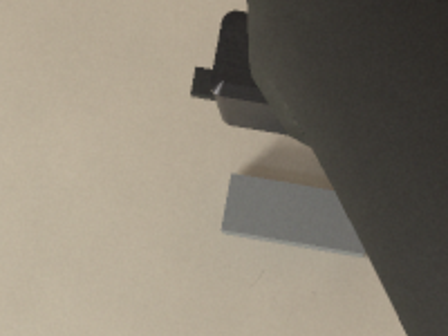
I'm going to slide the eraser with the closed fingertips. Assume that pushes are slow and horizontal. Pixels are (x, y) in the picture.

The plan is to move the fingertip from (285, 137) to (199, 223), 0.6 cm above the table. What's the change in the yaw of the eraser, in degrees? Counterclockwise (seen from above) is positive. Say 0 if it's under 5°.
29
